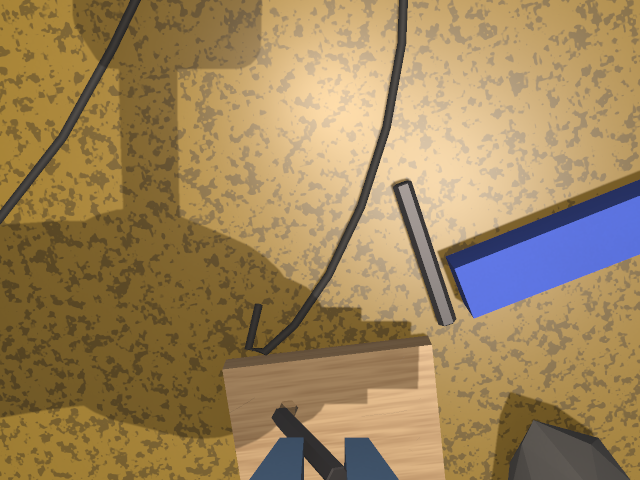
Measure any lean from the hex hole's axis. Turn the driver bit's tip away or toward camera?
toward
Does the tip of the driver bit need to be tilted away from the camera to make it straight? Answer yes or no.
no
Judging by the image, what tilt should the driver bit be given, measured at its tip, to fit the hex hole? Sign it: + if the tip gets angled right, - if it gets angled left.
20°
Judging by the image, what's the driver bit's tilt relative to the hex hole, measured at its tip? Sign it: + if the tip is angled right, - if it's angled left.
-20°
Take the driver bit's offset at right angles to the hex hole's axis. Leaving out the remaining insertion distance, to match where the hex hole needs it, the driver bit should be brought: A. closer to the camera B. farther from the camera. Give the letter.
B
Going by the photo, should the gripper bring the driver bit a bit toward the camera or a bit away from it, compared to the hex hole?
A bit away from the camera, 3 mm.
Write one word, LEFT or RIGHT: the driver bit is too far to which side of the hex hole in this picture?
LEFT
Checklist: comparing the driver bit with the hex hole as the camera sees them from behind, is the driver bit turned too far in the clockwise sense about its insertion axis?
Yes
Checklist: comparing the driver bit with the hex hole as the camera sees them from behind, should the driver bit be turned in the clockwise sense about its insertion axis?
No
